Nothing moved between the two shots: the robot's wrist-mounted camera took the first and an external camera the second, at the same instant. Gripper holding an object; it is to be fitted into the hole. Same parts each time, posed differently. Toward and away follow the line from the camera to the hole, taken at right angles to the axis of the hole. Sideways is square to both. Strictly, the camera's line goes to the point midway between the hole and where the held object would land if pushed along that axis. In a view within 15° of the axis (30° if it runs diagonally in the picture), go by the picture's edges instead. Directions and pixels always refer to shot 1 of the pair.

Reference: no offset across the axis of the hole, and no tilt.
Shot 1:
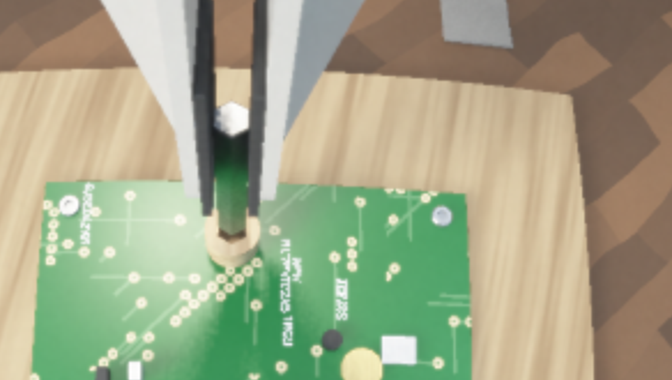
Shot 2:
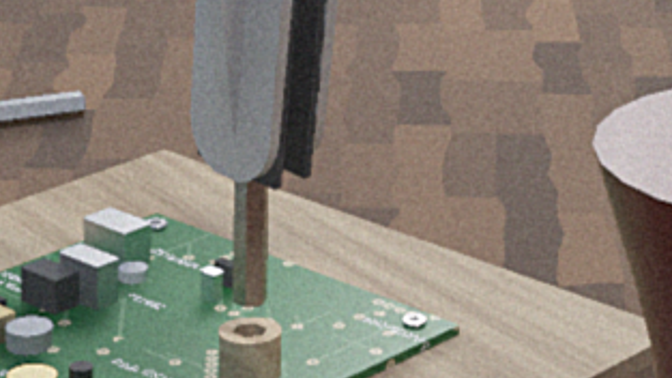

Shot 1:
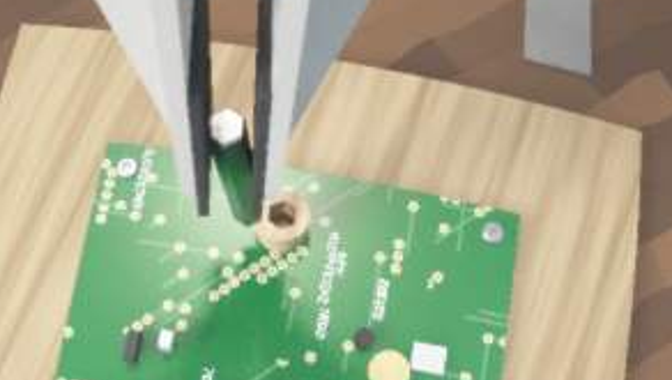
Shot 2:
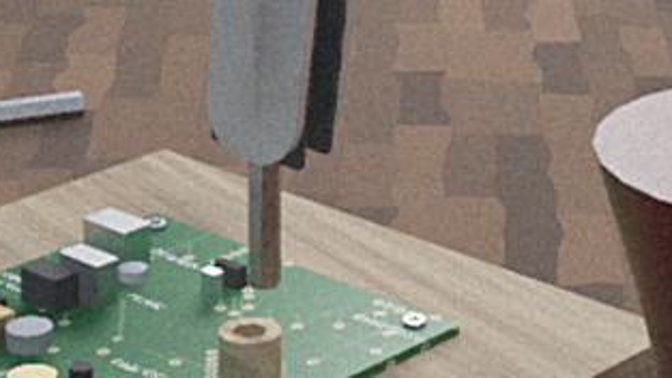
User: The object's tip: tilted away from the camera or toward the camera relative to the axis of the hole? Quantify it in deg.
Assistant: Away, 2 deg

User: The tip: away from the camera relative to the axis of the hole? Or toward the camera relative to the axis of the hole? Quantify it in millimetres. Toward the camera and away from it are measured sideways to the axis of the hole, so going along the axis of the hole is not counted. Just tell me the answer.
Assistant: Toward, 1.4 mm

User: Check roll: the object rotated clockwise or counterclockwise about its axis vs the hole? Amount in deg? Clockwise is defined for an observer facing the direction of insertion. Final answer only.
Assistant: Counterclockwise, 3 deg

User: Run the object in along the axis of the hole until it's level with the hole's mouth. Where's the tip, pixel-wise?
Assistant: (249, 222)

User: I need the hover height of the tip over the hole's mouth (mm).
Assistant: 5.3 mm

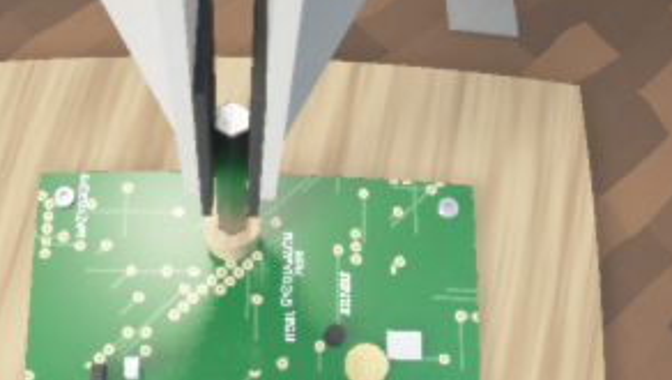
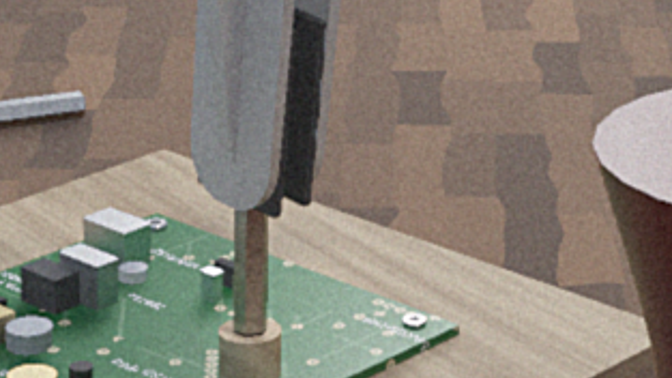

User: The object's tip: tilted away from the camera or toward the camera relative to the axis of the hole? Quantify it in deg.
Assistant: 0 deg

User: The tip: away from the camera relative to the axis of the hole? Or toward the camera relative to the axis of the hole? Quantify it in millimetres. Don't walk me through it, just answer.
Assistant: 0.0 mm

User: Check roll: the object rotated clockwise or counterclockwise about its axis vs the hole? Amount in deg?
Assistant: 0 deg

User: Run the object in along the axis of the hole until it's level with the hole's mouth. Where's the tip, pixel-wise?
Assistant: (231, 220)

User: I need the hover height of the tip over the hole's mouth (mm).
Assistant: 0.2 mm

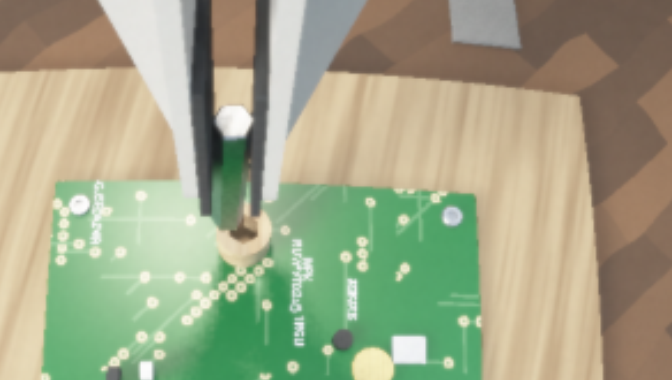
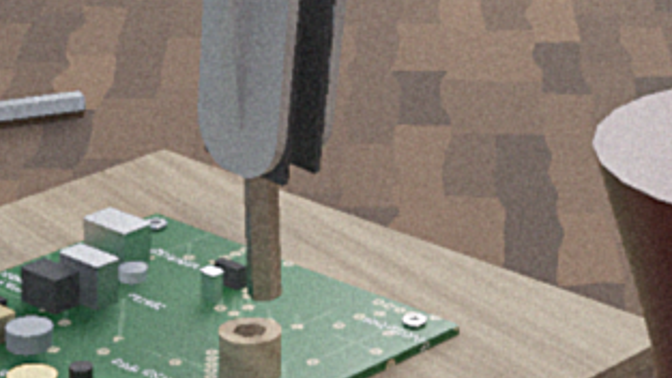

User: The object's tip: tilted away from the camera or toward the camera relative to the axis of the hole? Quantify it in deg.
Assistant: Away, 1 deg

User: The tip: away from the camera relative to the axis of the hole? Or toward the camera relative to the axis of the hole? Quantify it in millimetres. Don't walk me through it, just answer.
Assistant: Away, 0.3 mm

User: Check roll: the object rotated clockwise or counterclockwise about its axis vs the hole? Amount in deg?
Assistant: Clockwise, 24 deg

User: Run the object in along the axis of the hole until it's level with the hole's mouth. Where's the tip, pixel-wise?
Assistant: (227, 227)

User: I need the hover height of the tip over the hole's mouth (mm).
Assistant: 5.0 mm

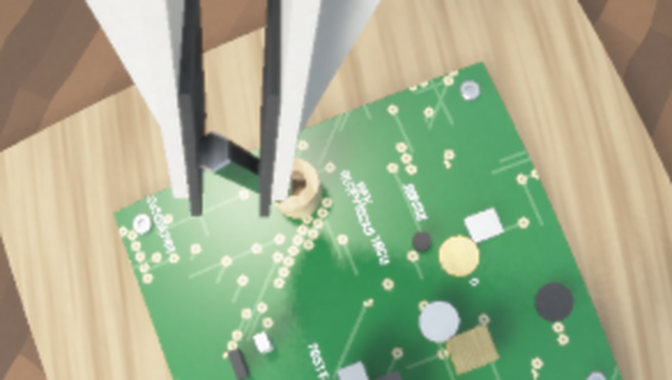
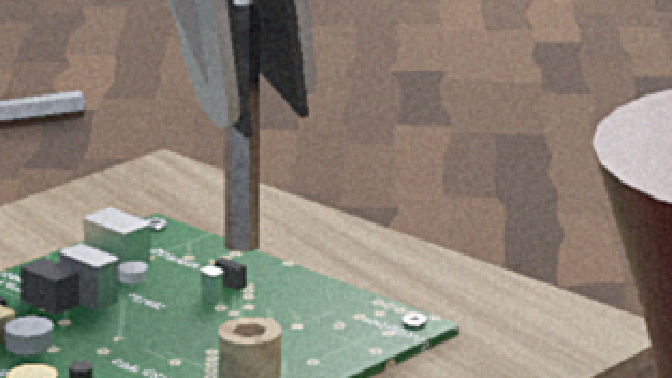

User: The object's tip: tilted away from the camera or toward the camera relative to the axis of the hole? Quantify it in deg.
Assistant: Away, 6 deg

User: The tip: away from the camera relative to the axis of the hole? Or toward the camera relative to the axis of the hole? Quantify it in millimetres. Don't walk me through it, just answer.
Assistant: Toward, 3.8 mm

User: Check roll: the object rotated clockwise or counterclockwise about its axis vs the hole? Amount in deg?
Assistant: Clockwise, 22 deg

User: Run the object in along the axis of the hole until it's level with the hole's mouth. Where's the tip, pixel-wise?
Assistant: (289, 205)

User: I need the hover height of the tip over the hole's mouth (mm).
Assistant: 12.4 mm

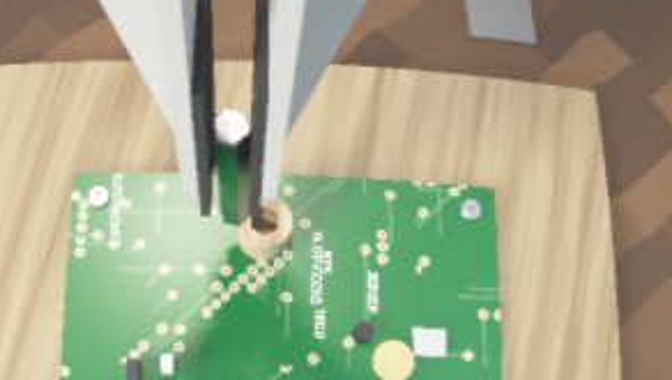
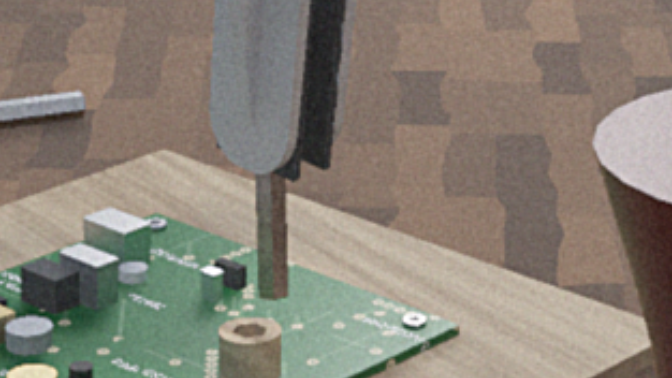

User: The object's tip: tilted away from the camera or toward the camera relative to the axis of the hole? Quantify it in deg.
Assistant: Away, 4 deg

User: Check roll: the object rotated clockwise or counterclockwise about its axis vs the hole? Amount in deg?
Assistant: Counterclockwise, 16 deg

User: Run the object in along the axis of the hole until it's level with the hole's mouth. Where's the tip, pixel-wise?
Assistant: (235, 220)

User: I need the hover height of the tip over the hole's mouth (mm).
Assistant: 4.3 mm
